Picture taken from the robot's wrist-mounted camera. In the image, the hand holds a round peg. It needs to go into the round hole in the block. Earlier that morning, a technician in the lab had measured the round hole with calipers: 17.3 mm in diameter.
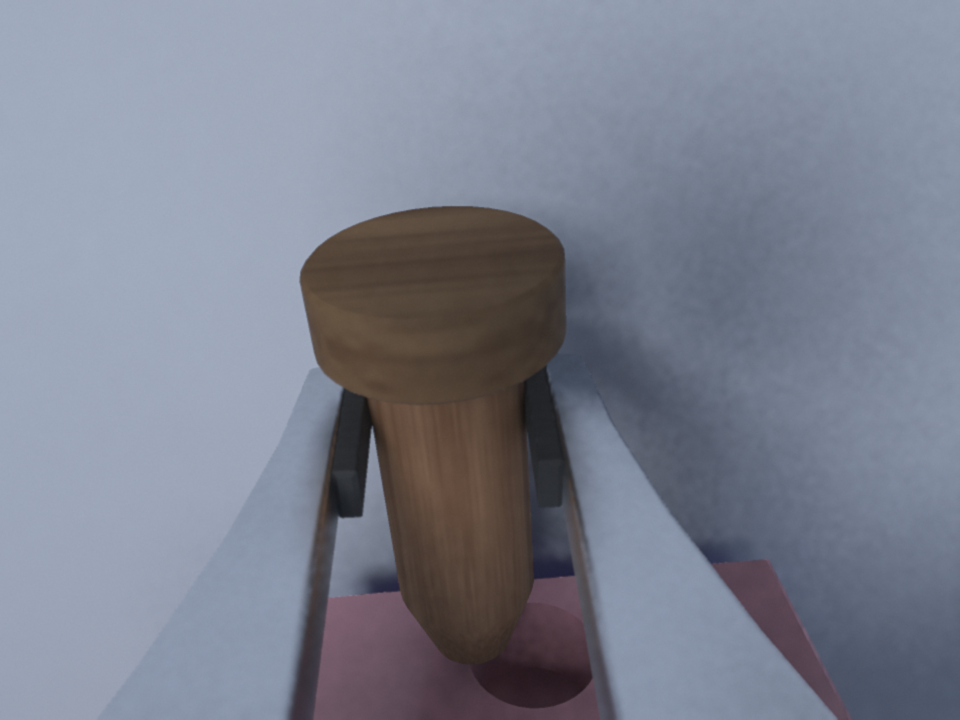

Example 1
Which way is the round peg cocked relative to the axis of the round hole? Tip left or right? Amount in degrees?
Right, 2°
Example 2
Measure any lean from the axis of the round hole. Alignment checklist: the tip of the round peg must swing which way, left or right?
left
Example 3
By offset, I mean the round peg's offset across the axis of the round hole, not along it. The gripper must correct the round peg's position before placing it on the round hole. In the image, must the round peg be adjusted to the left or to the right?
To the right
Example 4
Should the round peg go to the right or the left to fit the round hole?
It should go to the right.
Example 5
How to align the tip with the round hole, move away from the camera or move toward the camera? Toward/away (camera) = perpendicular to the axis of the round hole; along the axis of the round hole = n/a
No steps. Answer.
Toward
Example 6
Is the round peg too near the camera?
No
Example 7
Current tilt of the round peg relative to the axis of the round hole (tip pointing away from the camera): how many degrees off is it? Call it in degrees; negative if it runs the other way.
0
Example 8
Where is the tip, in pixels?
x=472, y=632
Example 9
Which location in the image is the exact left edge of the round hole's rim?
x=468, y=653
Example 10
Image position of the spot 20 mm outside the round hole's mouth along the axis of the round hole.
x=532, y=542
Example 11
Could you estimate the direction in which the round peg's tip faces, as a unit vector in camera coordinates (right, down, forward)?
[0.08, 0.84, 0.54]
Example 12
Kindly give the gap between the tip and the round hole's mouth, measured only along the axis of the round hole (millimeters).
2.6 mm
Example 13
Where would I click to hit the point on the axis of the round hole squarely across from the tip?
x=532, y=639
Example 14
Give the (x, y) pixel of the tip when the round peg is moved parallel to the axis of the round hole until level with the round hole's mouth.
x=473, y=645
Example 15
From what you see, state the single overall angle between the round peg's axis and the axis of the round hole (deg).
2°
